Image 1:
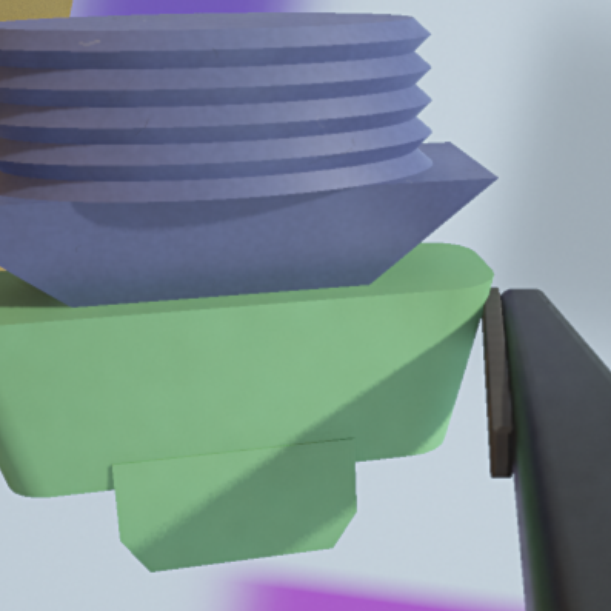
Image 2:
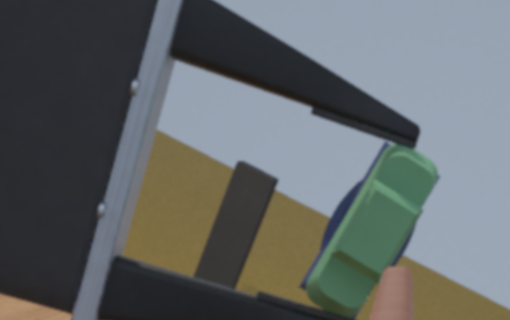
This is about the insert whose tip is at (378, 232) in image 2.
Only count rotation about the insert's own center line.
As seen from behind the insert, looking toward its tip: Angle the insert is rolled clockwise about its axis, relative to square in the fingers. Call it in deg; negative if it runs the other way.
-14
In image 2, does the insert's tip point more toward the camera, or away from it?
toward
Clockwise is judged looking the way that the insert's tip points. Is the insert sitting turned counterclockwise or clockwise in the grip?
counterclockwise
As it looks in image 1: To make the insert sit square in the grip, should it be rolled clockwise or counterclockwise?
clockwise
